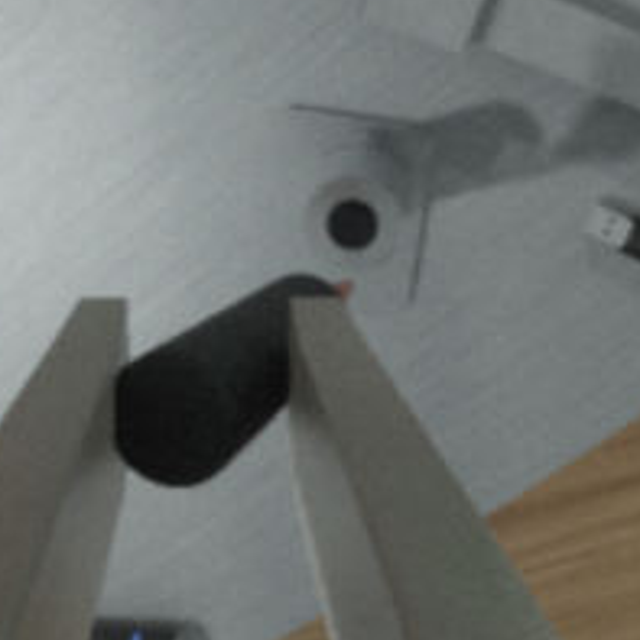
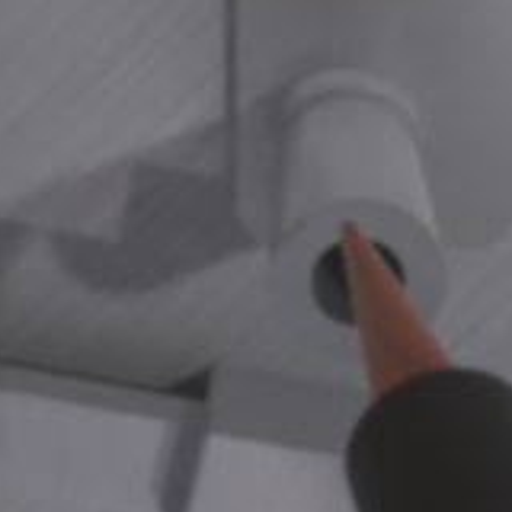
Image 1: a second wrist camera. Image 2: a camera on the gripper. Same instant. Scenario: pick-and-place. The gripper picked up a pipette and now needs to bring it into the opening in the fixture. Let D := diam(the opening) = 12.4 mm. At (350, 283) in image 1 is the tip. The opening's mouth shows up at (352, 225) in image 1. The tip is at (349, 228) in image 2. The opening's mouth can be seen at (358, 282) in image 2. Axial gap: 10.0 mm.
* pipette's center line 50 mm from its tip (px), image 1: (298, 323)
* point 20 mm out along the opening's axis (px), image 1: (347, 245)
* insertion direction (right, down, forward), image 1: [0.18, -0.31, 0.93]
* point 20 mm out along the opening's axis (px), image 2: (364, 347)
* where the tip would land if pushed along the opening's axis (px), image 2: (346, 200)
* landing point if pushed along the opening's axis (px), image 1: (353, 272)
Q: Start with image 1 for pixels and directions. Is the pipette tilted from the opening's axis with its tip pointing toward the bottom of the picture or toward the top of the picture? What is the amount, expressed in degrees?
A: down, 6.5 degrees
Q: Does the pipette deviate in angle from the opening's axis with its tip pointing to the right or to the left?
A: right
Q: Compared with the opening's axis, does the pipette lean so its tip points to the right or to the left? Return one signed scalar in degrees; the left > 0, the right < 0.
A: -7.9
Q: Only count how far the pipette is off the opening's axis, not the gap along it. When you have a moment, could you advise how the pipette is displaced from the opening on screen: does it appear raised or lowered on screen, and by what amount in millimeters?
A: Lowered, 11.3 mm
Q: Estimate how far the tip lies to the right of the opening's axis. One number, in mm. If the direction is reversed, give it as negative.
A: 0.6
